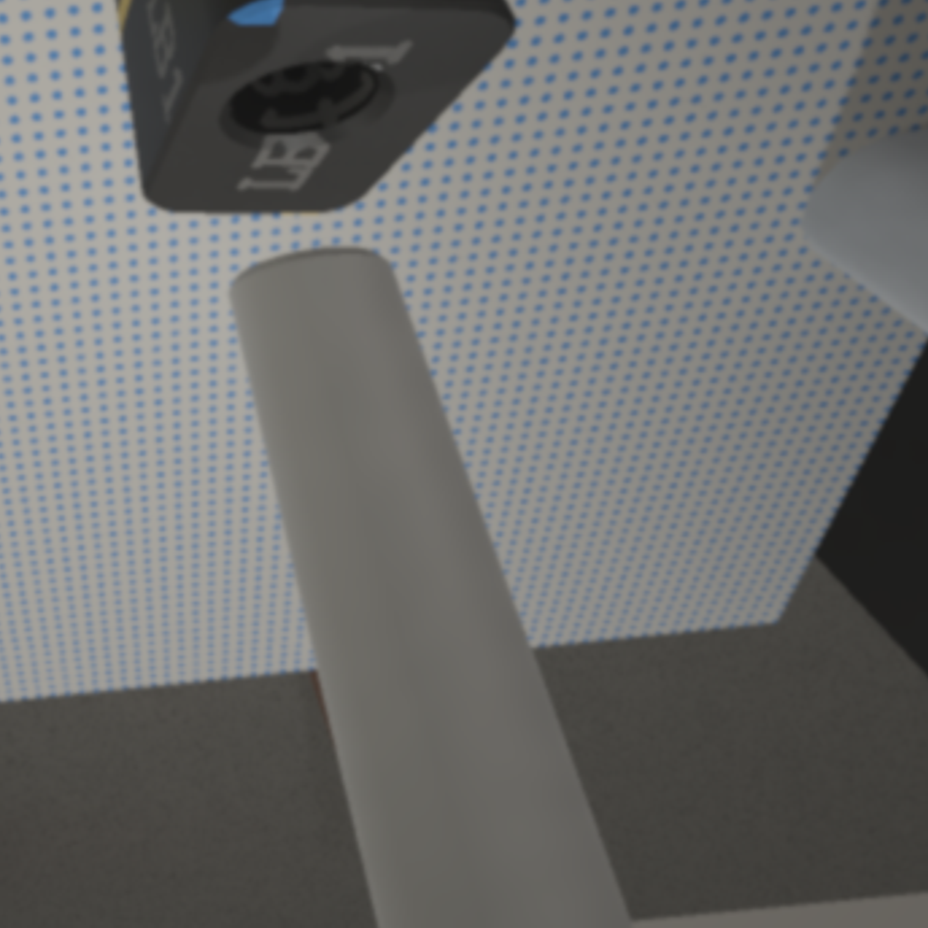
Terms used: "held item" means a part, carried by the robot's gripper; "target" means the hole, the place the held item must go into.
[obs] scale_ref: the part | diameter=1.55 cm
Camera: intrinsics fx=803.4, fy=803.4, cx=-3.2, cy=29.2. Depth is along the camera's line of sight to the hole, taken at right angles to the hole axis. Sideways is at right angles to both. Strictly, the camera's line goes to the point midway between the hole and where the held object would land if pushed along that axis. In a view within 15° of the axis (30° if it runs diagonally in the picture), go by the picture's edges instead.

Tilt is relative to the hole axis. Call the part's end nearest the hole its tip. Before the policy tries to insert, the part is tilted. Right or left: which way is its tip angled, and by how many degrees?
Left, 2 degrees

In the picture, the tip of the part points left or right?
left

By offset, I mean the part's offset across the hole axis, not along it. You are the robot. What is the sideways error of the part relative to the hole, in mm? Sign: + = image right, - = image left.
-4 mm

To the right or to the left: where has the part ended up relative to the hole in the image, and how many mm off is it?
To the left, 4 mm

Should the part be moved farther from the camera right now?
Yes

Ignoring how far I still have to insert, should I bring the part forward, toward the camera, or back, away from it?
I should bring it back.

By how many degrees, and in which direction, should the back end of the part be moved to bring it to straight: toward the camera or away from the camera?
3°, toward the camera
